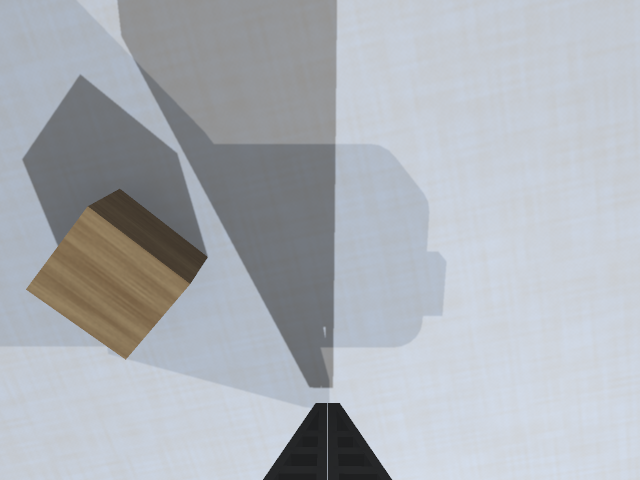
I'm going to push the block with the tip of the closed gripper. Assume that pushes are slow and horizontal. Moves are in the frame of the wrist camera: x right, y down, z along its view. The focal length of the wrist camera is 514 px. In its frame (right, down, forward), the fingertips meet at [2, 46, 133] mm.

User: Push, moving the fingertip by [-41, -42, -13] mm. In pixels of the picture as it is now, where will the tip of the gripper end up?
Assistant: [152, 255]

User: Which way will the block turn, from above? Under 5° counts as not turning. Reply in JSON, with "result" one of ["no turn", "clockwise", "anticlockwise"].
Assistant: {"result": "anticlockwise"}

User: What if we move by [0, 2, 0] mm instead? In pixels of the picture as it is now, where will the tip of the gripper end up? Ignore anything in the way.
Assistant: [327, 426]

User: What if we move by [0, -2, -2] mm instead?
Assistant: [327, 411]
